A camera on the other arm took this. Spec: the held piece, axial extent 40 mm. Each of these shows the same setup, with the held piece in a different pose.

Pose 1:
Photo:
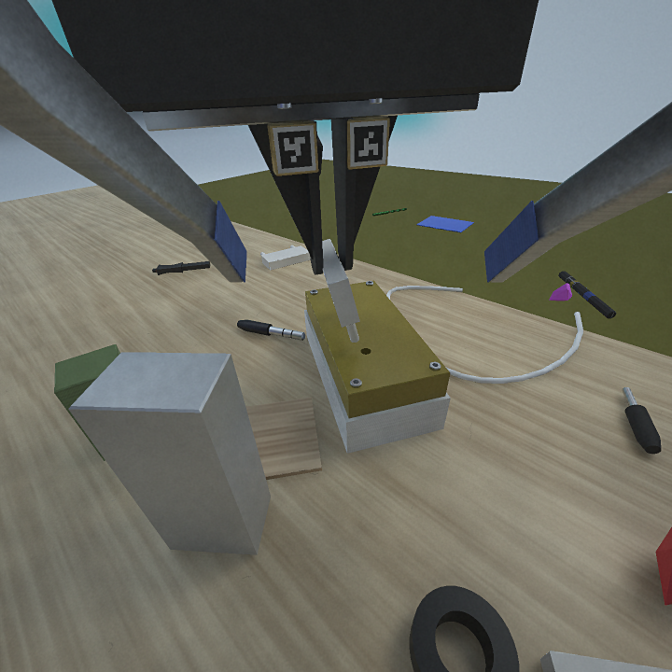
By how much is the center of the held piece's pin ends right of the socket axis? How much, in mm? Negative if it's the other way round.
-4
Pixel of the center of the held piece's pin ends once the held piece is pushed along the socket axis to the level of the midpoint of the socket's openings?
(348, 330)

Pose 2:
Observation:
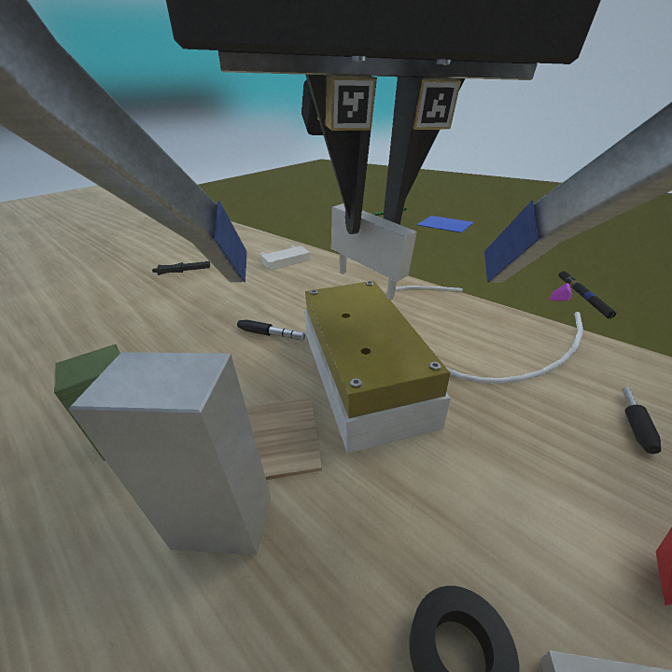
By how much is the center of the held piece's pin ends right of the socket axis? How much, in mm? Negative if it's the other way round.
+6
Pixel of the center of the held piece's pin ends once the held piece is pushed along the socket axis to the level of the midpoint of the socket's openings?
(364, 312)

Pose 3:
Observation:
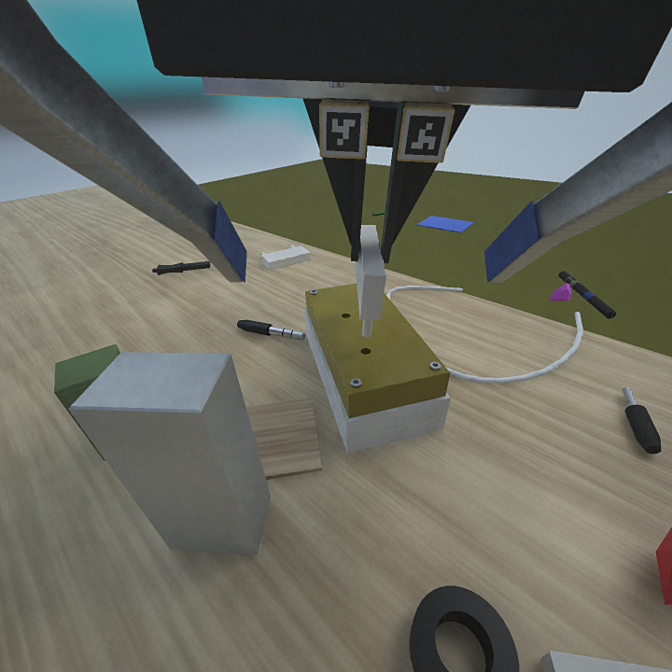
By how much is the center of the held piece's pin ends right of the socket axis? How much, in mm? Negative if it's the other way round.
+5
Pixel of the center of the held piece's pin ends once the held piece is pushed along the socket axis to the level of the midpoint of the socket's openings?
(363, 330)

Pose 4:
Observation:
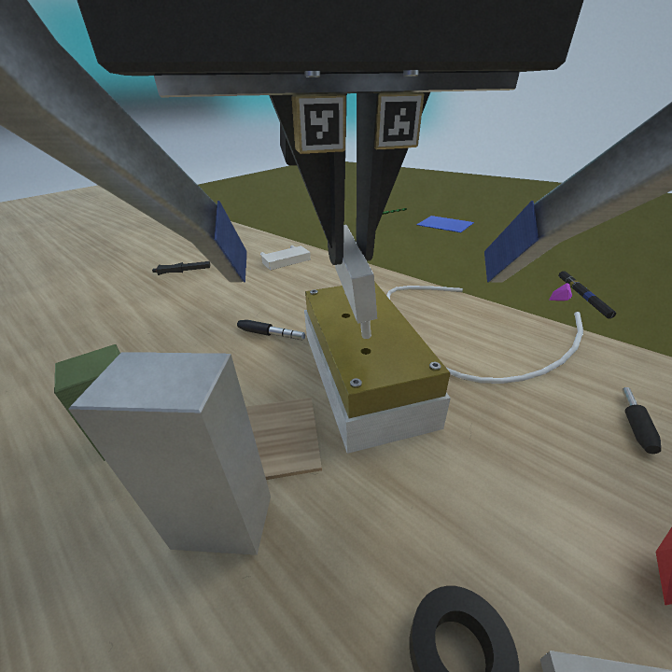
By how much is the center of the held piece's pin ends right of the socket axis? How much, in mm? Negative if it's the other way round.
+1
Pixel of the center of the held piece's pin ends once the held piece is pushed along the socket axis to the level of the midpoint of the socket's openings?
(357, 335)

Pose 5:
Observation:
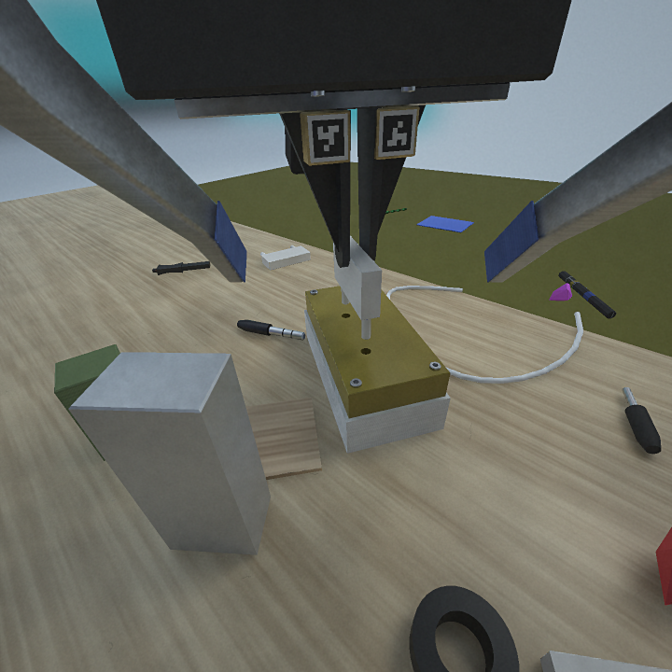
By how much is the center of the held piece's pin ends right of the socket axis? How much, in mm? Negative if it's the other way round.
0
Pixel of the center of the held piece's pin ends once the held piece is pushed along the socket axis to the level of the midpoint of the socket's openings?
(355, 332)

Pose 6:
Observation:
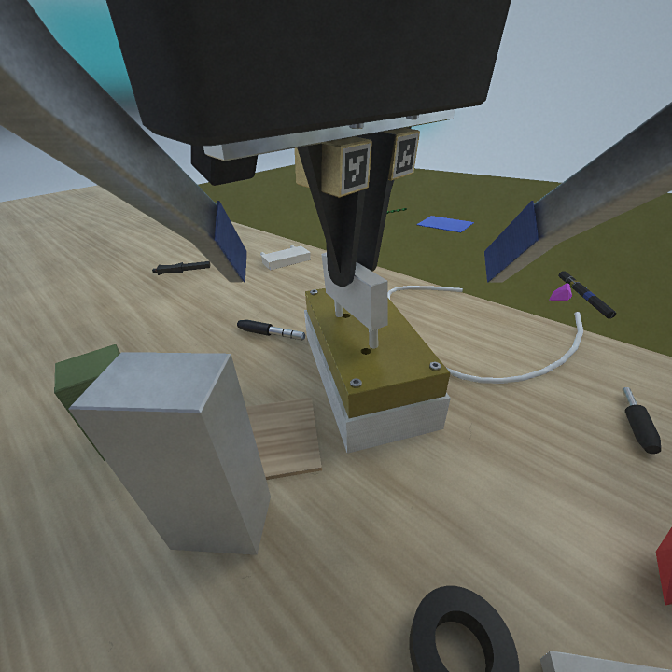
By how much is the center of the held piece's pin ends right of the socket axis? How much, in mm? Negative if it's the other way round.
0
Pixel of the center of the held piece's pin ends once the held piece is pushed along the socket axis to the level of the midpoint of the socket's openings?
(355, 332)
